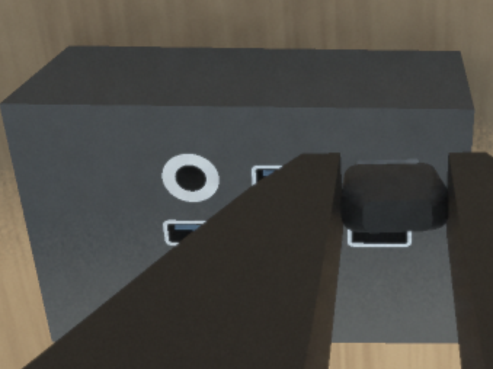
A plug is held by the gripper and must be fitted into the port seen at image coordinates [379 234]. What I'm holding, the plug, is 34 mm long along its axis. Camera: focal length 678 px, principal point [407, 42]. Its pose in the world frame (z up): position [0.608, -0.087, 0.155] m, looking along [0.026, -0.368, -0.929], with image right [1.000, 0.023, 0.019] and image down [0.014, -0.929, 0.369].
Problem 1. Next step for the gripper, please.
Swing the plug's tail end 2° to the left and 22° further from the camera, pivoting on its leading end. Shift the plug 1.3 mm to the left and 23.7 mm further from the camera. Then push it straight in.
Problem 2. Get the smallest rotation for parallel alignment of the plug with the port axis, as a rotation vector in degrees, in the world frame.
[22, -3, 0]
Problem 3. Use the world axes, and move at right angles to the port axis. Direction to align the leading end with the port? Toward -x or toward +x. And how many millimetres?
-x, 1.6 mm
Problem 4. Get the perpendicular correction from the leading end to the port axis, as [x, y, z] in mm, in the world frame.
[-1.6, -23.7, 0.0]
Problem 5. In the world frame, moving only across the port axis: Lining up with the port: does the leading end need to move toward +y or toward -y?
-y
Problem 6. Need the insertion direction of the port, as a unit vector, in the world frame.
[0.00, 0.00, -1.00]
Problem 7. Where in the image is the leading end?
[387, 171]
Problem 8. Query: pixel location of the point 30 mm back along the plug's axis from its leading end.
[396, 209]
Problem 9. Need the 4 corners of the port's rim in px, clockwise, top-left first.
[350, 224], [408, 225], [407, 243], [351, 243]
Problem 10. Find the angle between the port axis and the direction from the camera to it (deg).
37°
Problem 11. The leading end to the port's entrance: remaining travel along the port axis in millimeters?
11.9 mm
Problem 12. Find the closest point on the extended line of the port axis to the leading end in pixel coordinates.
[378, 271]
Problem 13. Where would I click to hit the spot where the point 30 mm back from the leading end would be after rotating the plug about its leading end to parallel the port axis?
[385, 280]
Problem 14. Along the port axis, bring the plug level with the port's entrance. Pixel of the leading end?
[388, 140]
